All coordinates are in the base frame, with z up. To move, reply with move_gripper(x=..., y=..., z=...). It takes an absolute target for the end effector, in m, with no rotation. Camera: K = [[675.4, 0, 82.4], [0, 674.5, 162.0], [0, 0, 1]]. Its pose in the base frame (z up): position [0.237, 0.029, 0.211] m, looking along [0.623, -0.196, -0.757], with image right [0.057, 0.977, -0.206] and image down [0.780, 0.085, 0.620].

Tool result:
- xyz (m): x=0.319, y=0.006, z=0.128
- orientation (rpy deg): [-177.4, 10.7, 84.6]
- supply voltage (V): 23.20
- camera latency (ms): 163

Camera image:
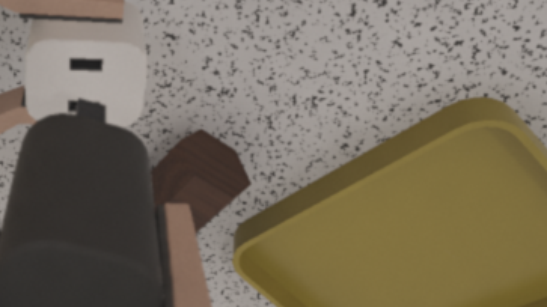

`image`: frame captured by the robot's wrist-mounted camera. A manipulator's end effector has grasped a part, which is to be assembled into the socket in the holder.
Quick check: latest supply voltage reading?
23.20 V
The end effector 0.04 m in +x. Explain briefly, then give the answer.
Now at x=0.319, y=0.006, z=0.128
Move by x=0.040, y=0.000, z=0.000
x: 0.319 + 0.040 = 0.359
y: 0.006 + 0.000 = 0.006
z: 0.128 + 0.000 = 0.128
=> move_gripper(x=0.359, y=0.006, z=0.128)
